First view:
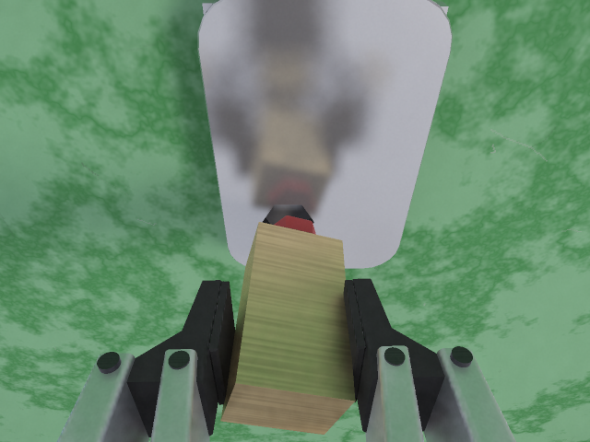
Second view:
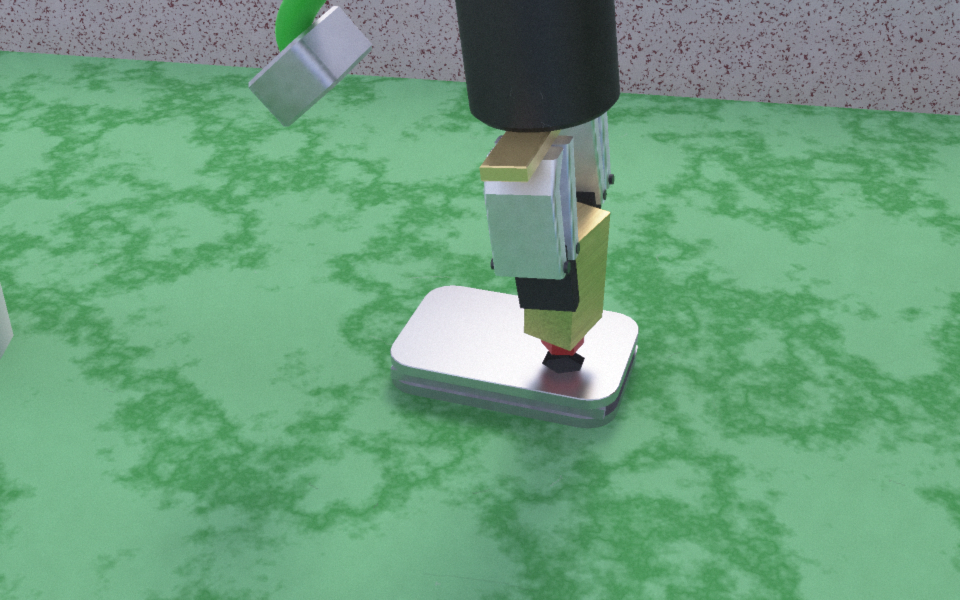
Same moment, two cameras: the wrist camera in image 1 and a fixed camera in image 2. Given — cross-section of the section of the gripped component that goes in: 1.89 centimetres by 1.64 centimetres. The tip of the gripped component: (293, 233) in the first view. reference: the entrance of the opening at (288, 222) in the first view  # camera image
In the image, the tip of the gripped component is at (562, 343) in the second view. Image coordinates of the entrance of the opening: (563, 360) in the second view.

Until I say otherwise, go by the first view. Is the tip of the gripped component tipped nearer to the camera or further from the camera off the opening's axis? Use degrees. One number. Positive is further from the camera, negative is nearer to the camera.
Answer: -1
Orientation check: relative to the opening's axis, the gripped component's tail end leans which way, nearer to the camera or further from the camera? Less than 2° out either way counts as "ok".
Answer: ok
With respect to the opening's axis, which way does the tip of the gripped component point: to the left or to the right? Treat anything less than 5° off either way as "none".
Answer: none
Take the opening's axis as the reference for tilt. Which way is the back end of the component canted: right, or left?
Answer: It's canted left.
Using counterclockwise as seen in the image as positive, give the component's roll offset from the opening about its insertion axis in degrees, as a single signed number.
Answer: -15
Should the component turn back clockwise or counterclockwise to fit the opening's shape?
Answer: counterclockwise
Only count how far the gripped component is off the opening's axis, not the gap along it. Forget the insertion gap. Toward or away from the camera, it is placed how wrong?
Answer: Too much toward the camera
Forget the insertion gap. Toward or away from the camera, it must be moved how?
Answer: Away from the camera
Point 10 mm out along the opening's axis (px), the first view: (288, 240)
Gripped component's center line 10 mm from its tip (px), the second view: (563, 325)
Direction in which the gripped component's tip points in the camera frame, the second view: [0.00, 0.81, 0.58]
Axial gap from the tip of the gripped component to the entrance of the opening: 7.5 mm
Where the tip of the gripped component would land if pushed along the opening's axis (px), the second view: (561, 357)
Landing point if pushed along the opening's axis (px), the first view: (292, 219)
